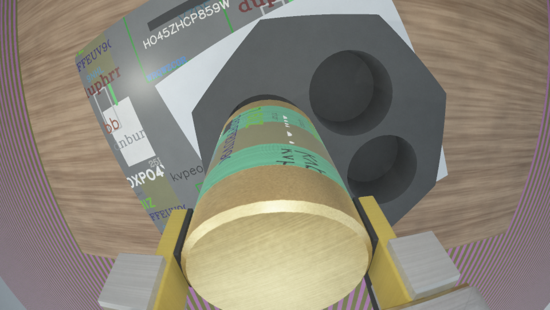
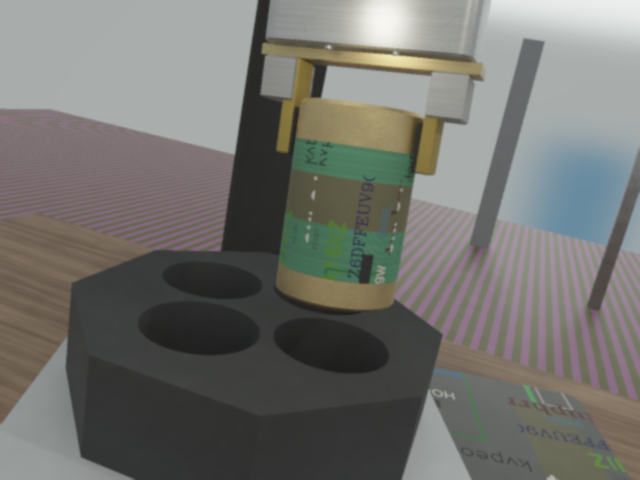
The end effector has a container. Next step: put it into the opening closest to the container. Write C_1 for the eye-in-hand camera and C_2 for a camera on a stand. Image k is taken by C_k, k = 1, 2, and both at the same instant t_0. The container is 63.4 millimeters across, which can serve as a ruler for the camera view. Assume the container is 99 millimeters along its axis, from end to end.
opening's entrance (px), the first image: (266, 137)
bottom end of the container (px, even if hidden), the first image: (268, 146)
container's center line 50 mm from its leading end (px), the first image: (272, 192)
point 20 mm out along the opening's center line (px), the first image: (265, 146)
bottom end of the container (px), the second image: (334, 294)
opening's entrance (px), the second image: (331, 343)
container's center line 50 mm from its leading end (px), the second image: (348, 202)
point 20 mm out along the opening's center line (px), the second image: (338, 310)
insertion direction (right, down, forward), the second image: [-0.18, 0.95, 0.27]
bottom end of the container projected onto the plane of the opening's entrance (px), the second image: (324, 343)
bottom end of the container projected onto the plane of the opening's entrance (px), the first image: (270, 133)
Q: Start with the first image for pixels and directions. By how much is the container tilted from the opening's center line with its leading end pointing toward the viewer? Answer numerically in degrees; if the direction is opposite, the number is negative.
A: 4
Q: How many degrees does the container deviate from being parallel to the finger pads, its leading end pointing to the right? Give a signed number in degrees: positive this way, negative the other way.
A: 0
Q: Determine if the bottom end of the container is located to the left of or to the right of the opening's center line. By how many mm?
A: right, 2.6 mm
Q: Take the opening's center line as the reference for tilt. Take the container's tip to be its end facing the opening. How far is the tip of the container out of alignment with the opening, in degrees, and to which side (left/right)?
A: 5 degrees, left
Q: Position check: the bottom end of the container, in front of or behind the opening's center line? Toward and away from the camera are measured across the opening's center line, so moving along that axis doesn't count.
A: in front
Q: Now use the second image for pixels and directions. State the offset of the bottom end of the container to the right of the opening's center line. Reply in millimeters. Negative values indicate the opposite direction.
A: -3.8
